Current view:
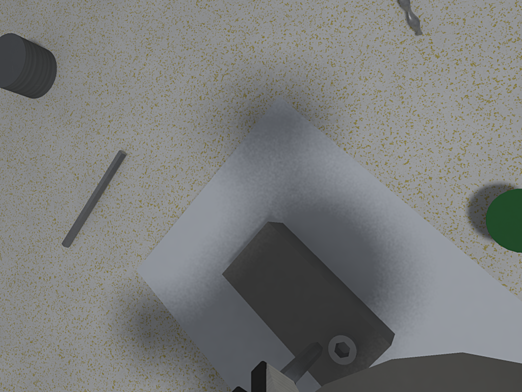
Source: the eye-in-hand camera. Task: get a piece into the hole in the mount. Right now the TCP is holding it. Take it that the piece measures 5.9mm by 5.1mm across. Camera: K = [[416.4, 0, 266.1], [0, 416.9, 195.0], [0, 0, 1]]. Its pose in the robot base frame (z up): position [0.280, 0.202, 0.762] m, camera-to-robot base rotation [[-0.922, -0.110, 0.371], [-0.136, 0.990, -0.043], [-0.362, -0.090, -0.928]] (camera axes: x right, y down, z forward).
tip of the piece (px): [316, 348]
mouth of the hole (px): [342, 349]
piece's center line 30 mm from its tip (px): [293, 372]
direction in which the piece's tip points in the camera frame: [0.36, 0.09, 0.93]
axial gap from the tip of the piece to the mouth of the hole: 2 mm
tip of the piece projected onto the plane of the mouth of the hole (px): [317, 347]
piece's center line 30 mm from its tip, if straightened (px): [293, 372]
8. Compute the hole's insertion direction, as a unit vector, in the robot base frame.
[0.00, 0.00, -1.00]
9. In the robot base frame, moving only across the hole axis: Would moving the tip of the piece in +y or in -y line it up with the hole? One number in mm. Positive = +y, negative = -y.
-1
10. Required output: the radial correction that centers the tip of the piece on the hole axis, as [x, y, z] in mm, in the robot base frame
[-9.7, -1.5, 0.0]
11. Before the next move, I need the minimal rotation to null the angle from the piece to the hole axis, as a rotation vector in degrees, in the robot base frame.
[0, 0, 0]
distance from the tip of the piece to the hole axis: 10 mm
